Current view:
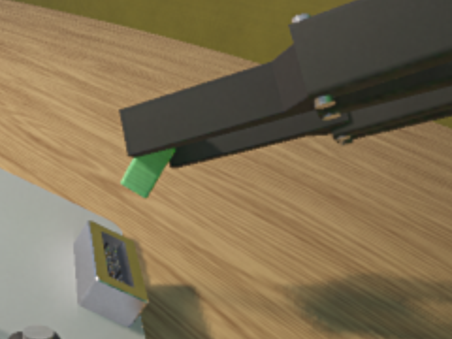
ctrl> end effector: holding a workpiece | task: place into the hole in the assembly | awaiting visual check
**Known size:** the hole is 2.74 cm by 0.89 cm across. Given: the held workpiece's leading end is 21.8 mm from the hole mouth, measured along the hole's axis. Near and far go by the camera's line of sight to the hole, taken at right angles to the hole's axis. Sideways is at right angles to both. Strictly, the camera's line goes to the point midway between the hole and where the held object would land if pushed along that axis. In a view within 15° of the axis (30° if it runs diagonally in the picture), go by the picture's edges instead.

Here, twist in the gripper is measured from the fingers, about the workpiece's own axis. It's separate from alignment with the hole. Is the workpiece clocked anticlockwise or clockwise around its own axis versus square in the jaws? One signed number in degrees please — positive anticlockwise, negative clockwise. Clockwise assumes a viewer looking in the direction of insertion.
24

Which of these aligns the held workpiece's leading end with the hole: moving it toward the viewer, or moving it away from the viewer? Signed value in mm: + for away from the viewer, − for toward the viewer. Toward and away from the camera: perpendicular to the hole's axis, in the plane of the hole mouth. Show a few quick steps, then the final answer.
Leading end at (135, 184), hole at (117, 257)
Gap along the axis ≈ 21.8 mm
Pushed straight in, it lands at (99, 242)
Its miss has a component of 2.7 px away from the viewer
Scale that way ≈ 1.28 px/mm
Offset = 2.7 / 1.28 = 2.1 mm
So: -2.1

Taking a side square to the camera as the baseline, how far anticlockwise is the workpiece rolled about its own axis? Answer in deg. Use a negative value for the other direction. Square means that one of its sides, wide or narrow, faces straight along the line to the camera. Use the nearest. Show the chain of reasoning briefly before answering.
Across its leading end, its midline runs from (123, 177) to (147, 191)
Square to the camera, that would run from (123, 176) to (147, 191)
So it's rolled about 2° anticlockwise
So: 2

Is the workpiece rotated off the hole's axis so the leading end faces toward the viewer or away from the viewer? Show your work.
If it were straight, the workpiece would be seen about 74° from end-on
It's seen about 81° from end-on
Its rear end leans 81 - 74 = 7° away from the viewer, so its leading end points toward the viewer
So: Toward

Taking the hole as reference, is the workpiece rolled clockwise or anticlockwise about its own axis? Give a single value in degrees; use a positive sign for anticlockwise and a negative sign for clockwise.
-17

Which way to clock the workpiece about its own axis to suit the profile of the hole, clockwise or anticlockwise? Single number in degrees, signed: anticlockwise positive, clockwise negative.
17

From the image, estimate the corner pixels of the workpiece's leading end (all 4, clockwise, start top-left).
(126, 171), (149, 184), (146, 199), (119, 183)

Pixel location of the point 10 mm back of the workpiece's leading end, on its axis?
(152, 154)

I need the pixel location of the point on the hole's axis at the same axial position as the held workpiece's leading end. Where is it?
(155, 199)
